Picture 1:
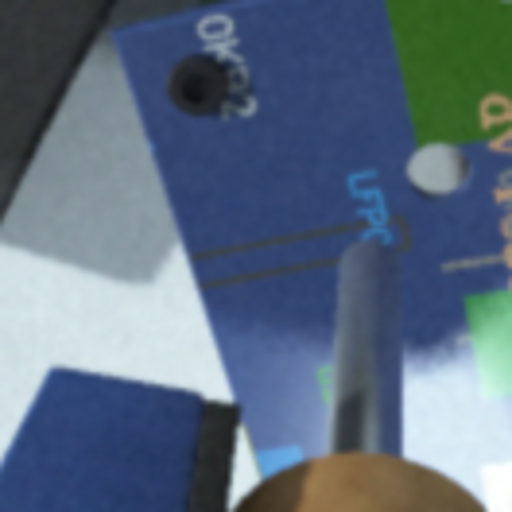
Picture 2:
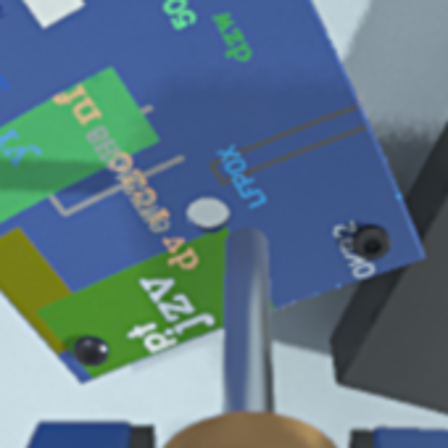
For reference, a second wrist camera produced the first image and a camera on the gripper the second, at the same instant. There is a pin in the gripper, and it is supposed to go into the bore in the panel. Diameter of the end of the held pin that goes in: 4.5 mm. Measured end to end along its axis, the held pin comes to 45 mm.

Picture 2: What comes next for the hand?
Move the pin 0.44 cm left and 0.37 cm away from the camera. Then guide it straight in.
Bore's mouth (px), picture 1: [439, 173]
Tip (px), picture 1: [370, 266]
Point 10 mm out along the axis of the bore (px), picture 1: [443, 229]
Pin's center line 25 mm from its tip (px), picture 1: [363, 480]
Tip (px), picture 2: [246, 244]
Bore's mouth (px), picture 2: [207, 216]
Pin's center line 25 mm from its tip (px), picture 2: [248, 411]
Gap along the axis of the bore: 1.16 cm
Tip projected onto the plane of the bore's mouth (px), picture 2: [245, 191]
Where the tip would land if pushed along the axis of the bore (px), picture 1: [372, 198]
